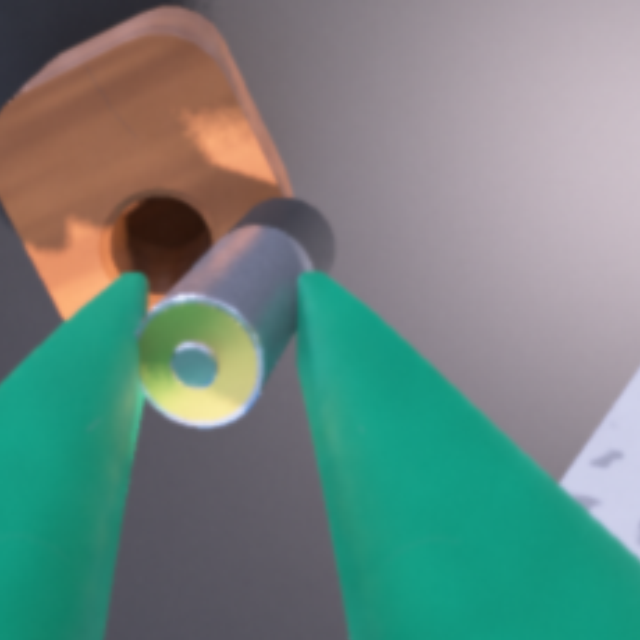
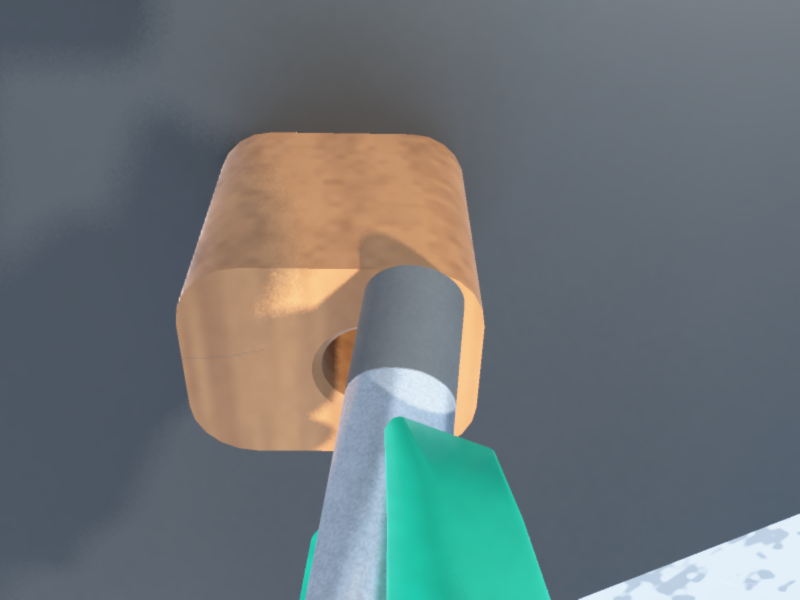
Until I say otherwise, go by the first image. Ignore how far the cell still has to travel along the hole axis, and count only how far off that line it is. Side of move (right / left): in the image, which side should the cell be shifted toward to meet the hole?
Left
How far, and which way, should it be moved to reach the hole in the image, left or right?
17.7 mm left
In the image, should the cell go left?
Yes
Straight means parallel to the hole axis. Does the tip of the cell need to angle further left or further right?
Further left
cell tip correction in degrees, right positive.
-13
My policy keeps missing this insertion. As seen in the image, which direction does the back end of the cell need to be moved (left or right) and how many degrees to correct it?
Right, 13 degrees
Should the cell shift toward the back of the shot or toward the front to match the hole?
Toward the back
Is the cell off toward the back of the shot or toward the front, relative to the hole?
Toward the front
